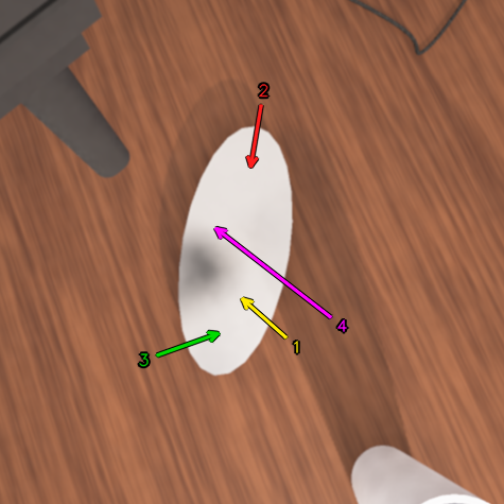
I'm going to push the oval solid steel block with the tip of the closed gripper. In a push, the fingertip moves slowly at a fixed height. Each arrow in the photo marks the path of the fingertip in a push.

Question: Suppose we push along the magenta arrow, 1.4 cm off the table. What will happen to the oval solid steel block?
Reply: It slides along with almost no turn.
